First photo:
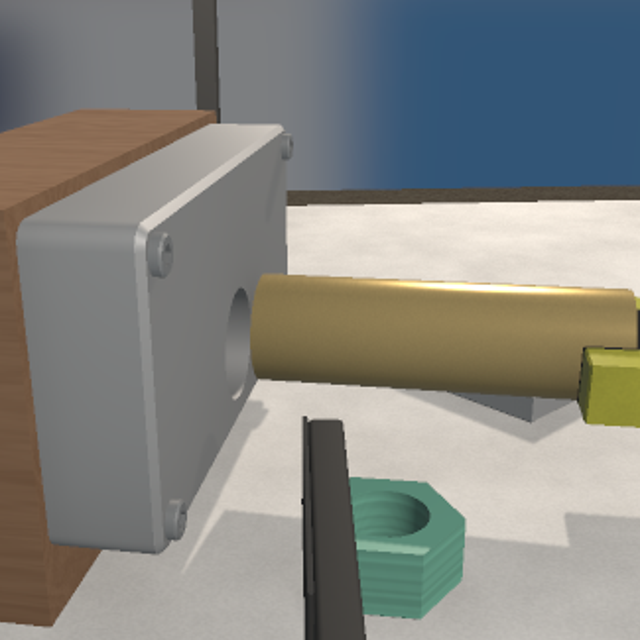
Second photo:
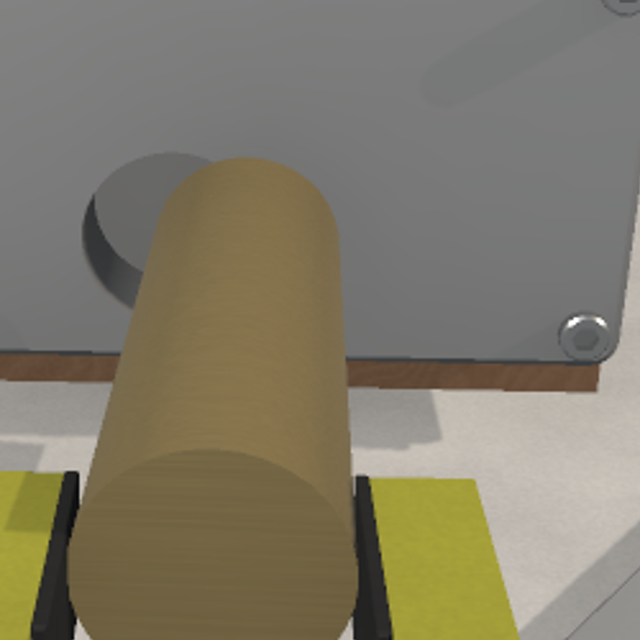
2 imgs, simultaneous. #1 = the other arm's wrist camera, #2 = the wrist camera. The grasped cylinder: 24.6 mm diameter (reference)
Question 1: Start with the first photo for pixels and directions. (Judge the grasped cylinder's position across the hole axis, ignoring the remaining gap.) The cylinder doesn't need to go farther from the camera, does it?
No, it doesn't.
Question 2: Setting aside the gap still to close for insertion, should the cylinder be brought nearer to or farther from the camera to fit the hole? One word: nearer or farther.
nearer
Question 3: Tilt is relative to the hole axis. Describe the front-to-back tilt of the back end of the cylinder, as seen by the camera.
Leaning toward the camera
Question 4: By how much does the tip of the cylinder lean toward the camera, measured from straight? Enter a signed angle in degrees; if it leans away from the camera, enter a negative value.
-2°
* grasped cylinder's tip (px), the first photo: [263, 326]
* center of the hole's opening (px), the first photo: [238, 343]
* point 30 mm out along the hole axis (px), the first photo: [374, 351]
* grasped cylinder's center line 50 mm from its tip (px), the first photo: [484, 338]
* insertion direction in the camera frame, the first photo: [-0.98, -0.05, 0.17]
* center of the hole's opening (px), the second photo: [173, 241]
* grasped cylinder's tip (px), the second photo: [246, 246]
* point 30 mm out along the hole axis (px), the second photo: [159, 331]
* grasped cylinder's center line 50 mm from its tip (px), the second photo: [228, 417]
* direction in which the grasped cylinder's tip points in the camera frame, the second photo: [0.06, -0.42, 0.91]
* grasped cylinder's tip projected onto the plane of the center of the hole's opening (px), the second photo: [246, 237]
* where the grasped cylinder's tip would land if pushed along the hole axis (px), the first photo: [248, 325]
